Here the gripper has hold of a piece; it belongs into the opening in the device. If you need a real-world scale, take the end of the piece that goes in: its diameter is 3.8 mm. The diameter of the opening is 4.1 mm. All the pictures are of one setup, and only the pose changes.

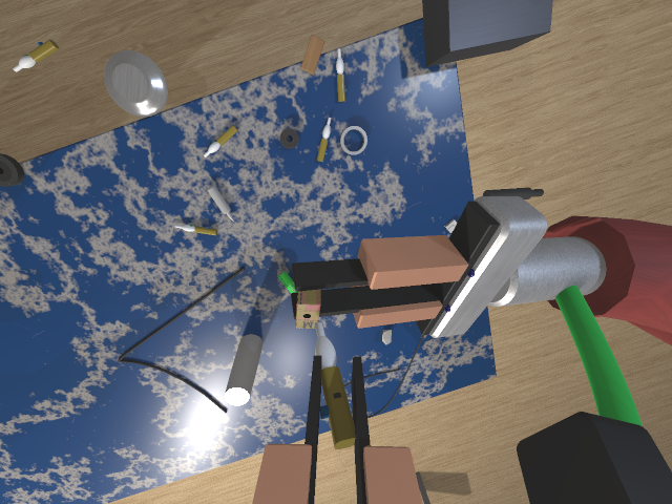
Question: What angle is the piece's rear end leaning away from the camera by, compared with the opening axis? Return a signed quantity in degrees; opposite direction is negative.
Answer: -6
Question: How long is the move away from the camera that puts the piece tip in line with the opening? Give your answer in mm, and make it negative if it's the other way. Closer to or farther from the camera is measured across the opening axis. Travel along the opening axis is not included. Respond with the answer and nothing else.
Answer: -1.9
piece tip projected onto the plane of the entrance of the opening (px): (318, 318)

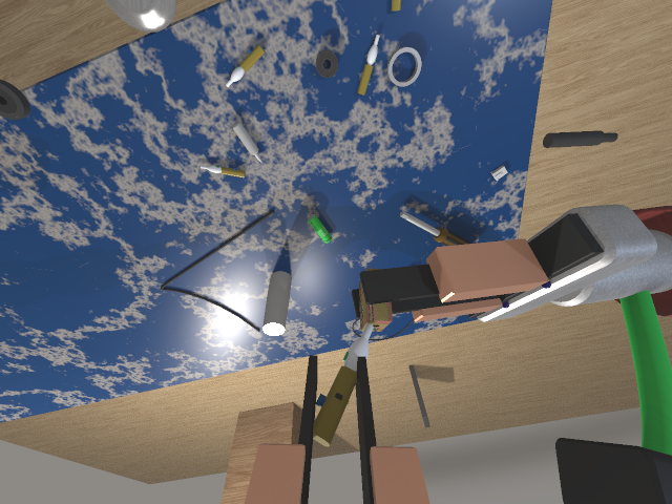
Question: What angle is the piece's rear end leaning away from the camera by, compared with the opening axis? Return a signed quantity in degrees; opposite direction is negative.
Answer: -22
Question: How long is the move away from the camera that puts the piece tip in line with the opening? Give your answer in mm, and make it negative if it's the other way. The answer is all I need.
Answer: 5.2
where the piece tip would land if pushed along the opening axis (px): (370, 323)

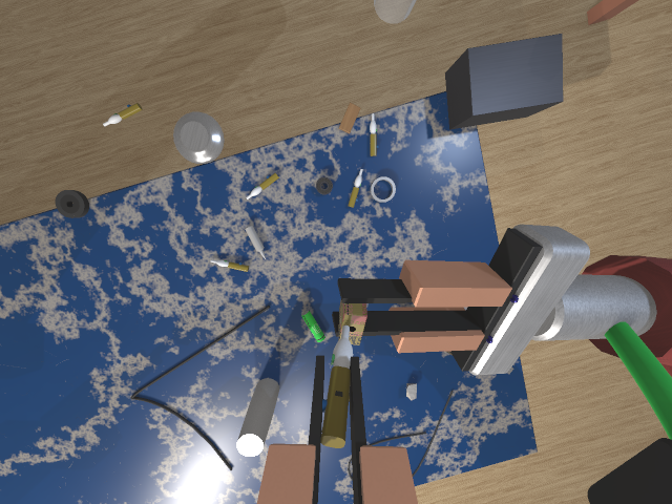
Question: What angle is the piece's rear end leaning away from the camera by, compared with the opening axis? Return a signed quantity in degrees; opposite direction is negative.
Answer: 0
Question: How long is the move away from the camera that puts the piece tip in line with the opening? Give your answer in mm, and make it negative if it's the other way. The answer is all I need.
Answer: 1.3
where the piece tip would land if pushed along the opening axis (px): (346, 327)

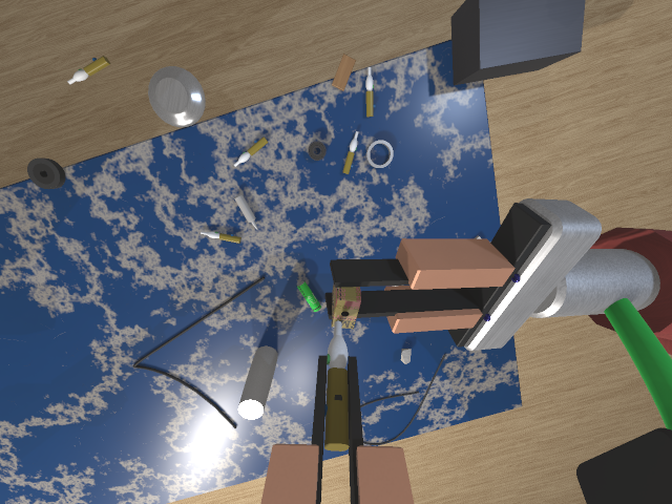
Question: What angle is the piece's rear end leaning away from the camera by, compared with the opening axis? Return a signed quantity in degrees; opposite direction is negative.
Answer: 0
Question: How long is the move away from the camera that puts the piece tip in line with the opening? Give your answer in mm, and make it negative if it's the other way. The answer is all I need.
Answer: -7.1
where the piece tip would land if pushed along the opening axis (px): (338, 322)

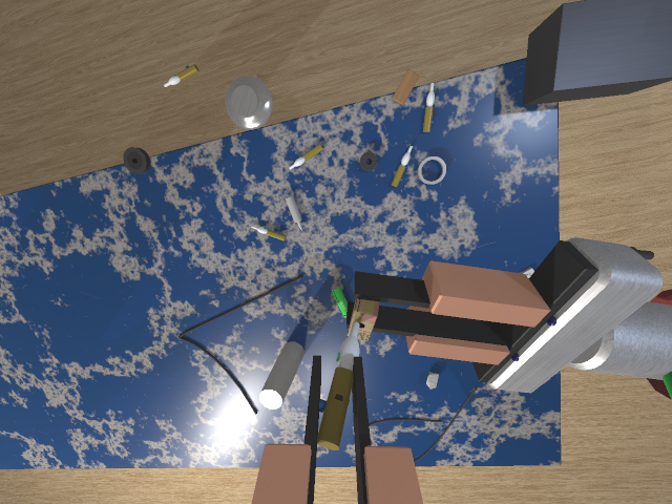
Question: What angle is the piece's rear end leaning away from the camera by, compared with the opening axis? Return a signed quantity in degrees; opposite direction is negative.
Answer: 2
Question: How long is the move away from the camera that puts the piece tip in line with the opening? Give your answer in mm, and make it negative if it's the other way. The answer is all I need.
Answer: 0.6
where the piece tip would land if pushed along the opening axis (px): (356, 323)

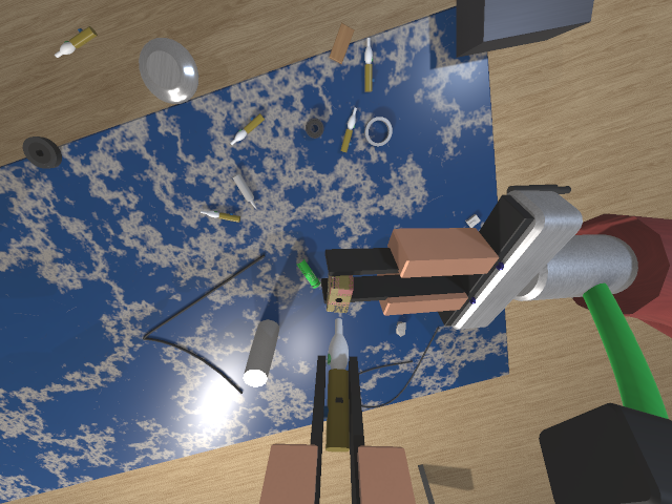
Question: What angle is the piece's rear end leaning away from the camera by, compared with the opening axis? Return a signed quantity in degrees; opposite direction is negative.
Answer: 0
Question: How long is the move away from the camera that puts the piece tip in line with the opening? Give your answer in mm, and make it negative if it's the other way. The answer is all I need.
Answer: 0.0
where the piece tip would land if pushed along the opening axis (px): (338, 300)

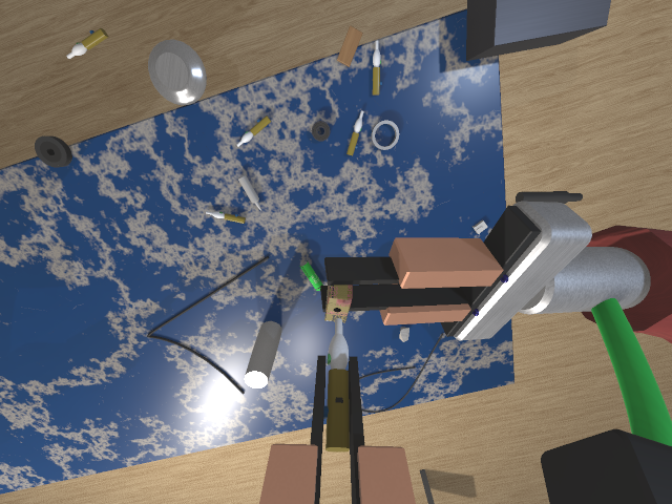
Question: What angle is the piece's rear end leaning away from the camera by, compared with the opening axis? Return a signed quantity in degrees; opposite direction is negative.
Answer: 0
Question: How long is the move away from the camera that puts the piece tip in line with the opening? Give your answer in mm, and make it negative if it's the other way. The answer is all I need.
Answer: 1.5
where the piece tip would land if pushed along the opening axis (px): (339, 308)
